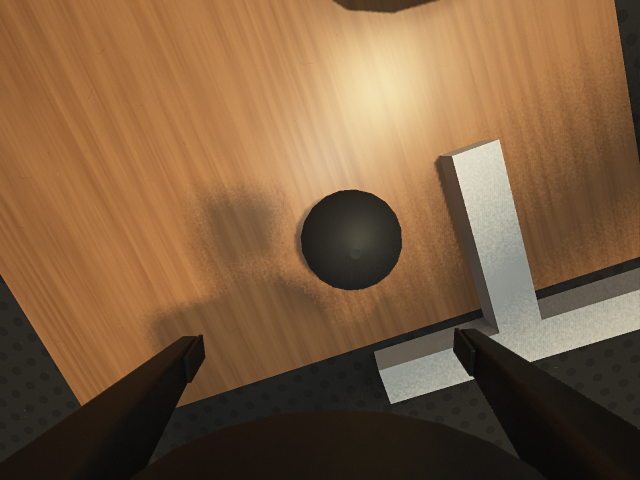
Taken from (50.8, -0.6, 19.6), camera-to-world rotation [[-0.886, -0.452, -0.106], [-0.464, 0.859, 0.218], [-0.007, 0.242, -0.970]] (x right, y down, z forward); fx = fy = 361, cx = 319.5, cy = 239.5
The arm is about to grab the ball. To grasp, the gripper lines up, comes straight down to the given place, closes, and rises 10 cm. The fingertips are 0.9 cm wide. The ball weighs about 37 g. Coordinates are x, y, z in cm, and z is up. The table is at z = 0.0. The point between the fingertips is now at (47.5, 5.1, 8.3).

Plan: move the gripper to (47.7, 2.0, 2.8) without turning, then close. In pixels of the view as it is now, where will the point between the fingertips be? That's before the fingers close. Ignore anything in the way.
(353, 229)

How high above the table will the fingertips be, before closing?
2.8 cm

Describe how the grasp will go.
It's held firmly, and lifts cleanly.
